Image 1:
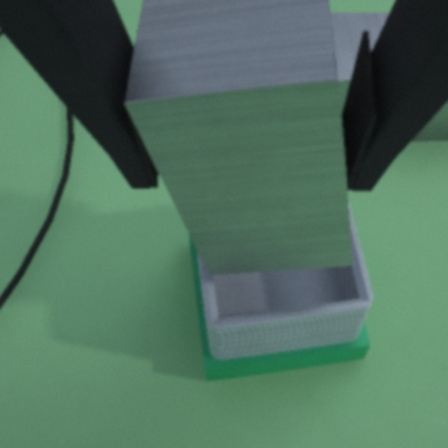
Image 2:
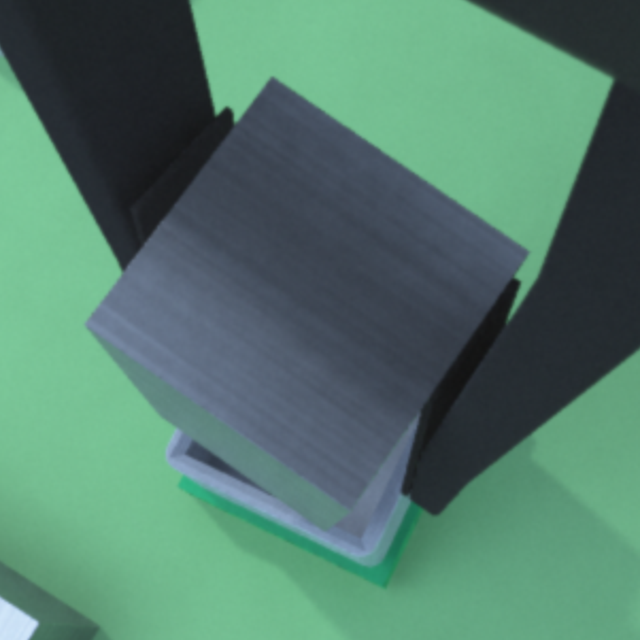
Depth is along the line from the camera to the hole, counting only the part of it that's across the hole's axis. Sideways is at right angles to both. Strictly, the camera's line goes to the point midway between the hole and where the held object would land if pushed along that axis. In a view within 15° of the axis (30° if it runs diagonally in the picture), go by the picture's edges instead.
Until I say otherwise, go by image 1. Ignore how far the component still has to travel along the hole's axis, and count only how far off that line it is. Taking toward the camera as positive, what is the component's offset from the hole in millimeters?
-1 mm

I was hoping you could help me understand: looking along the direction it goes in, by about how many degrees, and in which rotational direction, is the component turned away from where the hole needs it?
9° clockwise

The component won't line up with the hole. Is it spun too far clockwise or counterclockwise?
It's spun 9° too far clockwise.

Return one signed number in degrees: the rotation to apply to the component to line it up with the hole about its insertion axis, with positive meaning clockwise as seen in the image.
-9

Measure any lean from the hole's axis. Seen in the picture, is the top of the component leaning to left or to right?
left

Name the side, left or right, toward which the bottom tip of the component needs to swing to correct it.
left

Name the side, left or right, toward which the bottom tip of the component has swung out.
right

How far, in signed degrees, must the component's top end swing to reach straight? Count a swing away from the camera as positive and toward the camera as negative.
+2°

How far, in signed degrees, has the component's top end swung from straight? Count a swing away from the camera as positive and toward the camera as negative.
-2°

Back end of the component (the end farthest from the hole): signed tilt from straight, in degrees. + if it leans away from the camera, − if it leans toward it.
-2°
